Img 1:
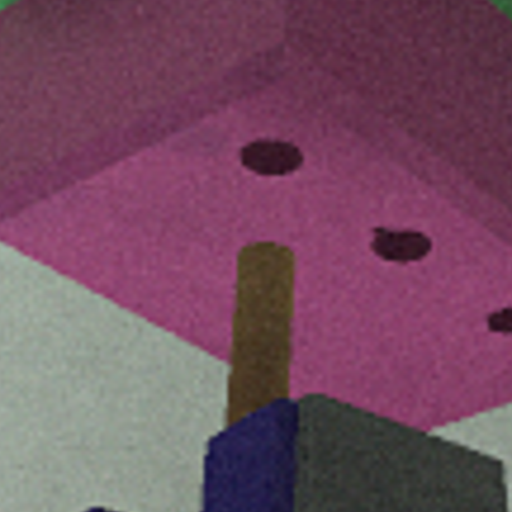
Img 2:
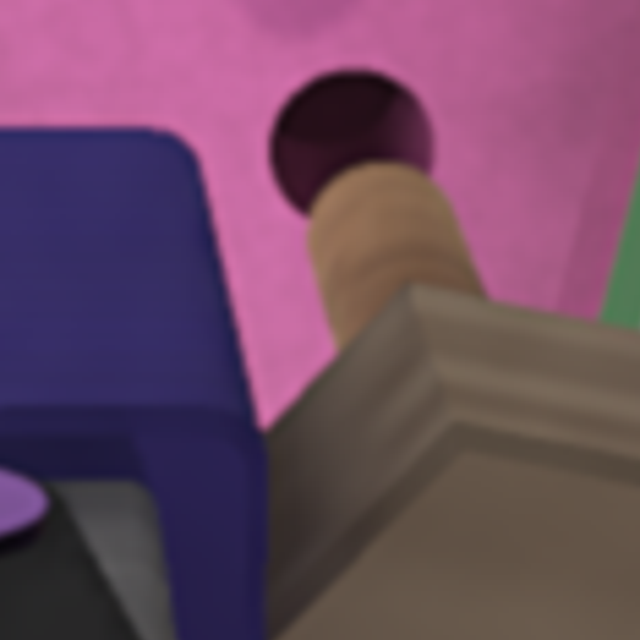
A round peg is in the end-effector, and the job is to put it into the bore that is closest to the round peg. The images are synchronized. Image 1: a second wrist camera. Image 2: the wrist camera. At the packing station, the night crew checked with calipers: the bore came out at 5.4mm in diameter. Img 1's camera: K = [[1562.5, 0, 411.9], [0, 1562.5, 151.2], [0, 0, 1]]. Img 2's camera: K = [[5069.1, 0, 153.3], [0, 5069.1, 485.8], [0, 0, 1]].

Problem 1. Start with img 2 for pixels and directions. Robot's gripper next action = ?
It's lined up and straight, so push it straight in.
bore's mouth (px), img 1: (271, 157)
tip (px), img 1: (266, 257)
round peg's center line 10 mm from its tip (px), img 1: (259, 370)
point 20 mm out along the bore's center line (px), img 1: (257, 374)
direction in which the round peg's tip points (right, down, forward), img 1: [0.00, -0.81, 0.58]
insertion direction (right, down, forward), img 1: [0.00, -0.81, 0.58]
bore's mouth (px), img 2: (351, 149)
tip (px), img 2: (382, 237)
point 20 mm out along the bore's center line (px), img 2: (414, 335)
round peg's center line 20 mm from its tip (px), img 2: (453, 447)
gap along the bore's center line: 10 mm
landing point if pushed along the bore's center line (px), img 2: (354, 153)
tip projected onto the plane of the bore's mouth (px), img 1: (273, 157)
